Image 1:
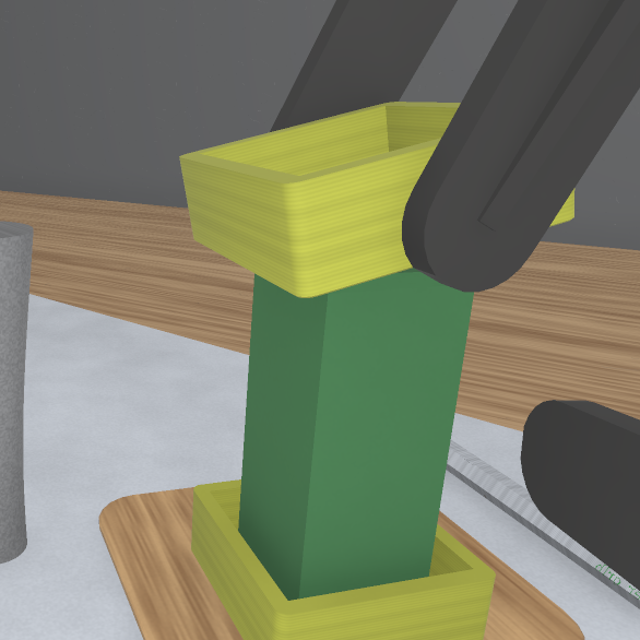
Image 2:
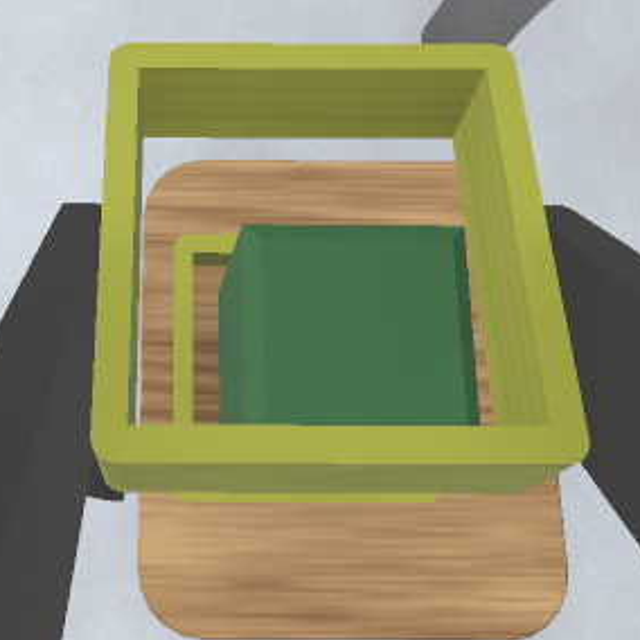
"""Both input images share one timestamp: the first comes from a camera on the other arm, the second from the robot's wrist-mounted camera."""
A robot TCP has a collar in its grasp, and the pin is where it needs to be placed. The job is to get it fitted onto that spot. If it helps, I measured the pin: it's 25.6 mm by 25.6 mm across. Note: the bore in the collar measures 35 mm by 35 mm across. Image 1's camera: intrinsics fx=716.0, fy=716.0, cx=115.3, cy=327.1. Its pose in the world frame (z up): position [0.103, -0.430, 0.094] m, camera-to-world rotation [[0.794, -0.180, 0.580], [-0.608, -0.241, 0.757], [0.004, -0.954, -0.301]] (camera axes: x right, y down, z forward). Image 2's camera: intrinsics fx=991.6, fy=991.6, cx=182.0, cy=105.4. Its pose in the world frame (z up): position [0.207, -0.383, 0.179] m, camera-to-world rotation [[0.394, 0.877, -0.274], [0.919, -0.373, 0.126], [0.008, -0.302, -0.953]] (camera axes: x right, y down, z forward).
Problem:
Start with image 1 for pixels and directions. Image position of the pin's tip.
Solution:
(358, 258)

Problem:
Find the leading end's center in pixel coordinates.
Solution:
(358, 230)

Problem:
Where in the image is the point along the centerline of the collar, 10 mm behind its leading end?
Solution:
(352, 166)

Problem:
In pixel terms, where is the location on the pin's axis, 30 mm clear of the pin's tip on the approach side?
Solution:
(379, 69)

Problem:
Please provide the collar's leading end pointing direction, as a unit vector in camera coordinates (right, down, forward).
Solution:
[0.21, 0.91, 0.35]

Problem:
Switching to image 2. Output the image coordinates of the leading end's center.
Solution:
(306, 285)

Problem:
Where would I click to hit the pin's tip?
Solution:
(362, 337)

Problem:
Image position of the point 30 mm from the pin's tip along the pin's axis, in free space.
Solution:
(429, 308)

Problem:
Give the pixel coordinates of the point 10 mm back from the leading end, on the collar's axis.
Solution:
(318, 249)

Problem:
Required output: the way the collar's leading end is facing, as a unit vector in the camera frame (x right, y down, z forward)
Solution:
[0.00, 0.50, 0.86]

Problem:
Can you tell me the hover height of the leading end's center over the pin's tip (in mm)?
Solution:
6.1

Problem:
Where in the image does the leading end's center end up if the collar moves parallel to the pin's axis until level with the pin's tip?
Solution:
(299, 292)

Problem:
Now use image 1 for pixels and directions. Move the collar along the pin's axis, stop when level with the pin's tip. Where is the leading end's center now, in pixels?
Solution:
(354, 268)

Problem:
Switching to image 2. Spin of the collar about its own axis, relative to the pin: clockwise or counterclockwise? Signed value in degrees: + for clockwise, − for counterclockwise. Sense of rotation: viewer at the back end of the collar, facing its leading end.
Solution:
0

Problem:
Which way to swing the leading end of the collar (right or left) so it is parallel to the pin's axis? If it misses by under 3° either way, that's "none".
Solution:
none

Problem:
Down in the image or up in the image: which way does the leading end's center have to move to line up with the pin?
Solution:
down

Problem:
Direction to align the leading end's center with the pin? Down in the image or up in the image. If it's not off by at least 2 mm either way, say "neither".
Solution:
down

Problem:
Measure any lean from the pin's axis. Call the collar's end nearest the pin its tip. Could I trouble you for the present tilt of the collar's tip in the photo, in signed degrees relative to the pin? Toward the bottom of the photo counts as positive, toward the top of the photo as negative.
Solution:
+13°

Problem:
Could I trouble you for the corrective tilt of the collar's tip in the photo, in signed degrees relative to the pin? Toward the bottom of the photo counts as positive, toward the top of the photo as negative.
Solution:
-13°
